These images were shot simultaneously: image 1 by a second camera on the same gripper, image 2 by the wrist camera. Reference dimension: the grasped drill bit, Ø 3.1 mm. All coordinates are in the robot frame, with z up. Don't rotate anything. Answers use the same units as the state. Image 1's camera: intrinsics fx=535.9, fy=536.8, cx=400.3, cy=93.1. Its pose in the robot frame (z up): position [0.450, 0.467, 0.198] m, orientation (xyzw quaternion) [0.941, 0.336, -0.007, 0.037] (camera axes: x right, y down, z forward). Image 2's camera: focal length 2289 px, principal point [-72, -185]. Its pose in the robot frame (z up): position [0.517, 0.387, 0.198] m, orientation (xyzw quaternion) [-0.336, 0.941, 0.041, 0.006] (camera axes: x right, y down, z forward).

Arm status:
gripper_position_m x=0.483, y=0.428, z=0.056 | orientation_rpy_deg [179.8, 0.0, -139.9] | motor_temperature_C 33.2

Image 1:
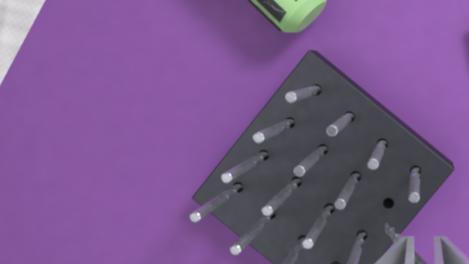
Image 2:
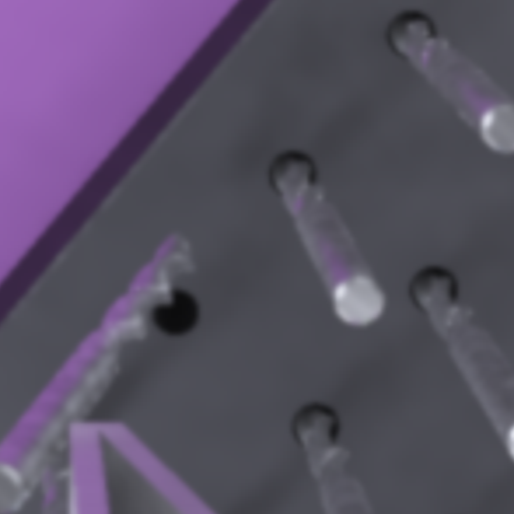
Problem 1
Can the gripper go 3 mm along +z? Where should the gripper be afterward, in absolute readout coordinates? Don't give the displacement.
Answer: x=0.483, y=0.428, z=0.059

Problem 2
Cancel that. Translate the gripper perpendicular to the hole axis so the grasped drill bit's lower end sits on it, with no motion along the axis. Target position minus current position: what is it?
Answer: x=-0.004, y=0.005, z=0.000
